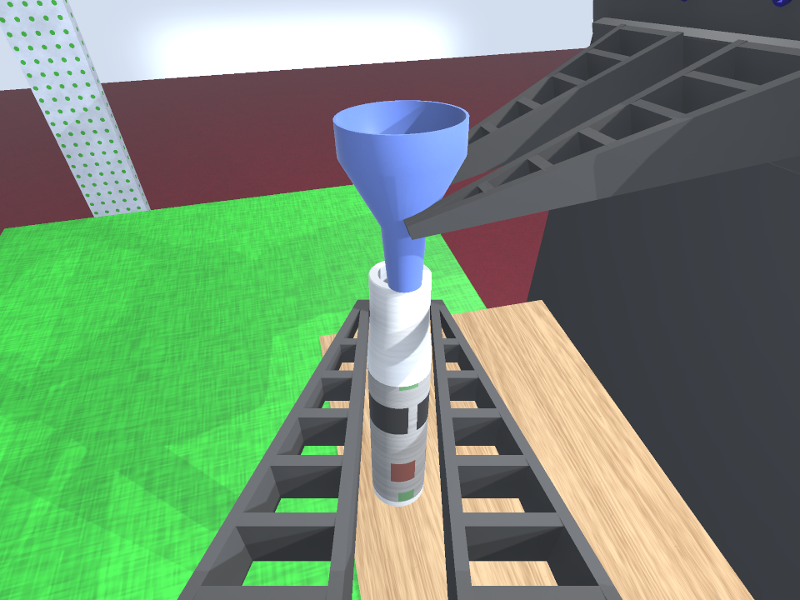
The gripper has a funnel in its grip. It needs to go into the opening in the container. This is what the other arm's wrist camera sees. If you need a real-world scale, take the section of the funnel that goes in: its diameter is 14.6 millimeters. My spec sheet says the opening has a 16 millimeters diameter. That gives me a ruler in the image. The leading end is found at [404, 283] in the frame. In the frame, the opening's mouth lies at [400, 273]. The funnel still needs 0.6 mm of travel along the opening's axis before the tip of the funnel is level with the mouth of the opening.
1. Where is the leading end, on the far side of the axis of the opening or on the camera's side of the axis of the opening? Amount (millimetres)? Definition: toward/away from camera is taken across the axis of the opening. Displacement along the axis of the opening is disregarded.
camera's side, 7.4 mm

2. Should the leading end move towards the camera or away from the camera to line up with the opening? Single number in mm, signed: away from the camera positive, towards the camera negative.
7.4

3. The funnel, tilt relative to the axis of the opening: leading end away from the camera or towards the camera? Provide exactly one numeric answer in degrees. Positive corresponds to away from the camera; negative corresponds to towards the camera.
1

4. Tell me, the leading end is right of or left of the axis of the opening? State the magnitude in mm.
right, 1.7 mm

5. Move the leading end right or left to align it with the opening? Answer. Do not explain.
left
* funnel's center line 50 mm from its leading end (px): [401, 133]
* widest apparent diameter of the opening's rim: 45 px
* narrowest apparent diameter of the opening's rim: 23 px
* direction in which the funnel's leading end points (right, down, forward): [0.03, 0.81, 0.58]
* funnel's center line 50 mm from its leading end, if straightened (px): [407, 132]
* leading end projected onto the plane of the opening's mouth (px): [404, 284]
